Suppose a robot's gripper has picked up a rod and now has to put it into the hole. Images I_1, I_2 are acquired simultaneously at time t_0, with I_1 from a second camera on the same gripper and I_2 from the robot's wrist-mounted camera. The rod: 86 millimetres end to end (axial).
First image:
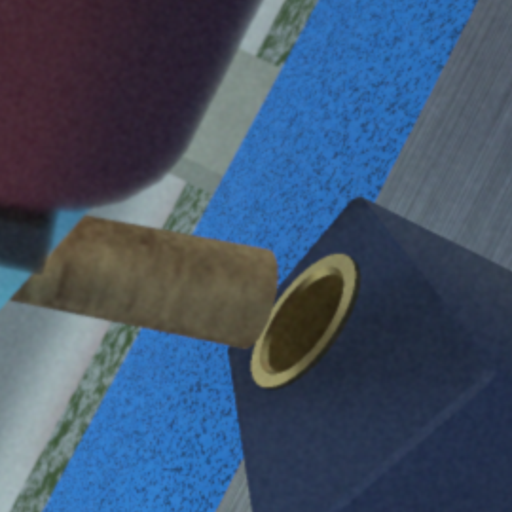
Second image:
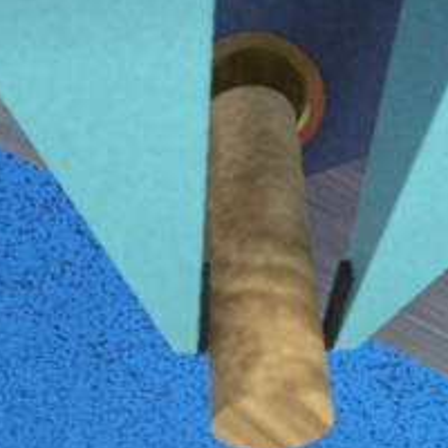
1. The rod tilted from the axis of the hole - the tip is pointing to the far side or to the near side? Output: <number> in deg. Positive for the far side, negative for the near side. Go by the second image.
-7
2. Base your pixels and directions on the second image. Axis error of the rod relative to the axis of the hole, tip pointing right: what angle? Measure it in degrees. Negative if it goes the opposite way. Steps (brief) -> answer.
Tip at (247, 126)
50 mm back along its center line: (260, 284)
If it were straight, that would be at (210, 254)
The difference has a component of 57.2 px right
At about 4.5 px/mm, that's 57.2 / 4.5 = 12.7 mm
Its rear end leans asin(12.7 / 50) = 15° that way, so its tip points left
Answer: -15
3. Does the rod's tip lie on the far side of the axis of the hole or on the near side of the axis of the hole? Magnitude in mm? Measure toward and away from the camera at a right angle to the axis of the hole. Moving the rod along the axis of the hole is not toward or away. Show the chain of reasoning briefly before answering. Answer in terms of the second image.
The second image: tip at (247, 126), hole at (254, 100)
The first image: tip at (254, 299), hole at (299, 320)
Let g be the gap along the axis, d the offset away from the second image's camera, and s the offset to the right in the second image
s ≈ 0.1 mm
In the second image it looks 6.4 mm out along the axis: 0.52 g + 0.85 d = 6.4
In the first image it looks 10.9 mm out along the axis: 0.92 g + 0.33 d - 0.19 s = 10.9
Solving: g = 11.7 mm, d = 0.3 mm
Answer: Far side, 0.3 mm
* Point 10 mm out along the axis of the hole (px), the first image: (261, 301)
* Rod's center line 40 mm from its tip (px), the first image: (91, 267)
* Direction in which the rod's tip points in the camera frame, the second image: [-0.02, -0.88, 0.47]
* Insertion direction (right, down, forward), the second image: [0.21, -0.77, 0.60]
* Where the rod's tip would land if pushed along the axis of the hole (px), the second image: (254, 101)
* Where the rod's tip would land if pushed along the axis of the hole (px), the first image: (297, 321)
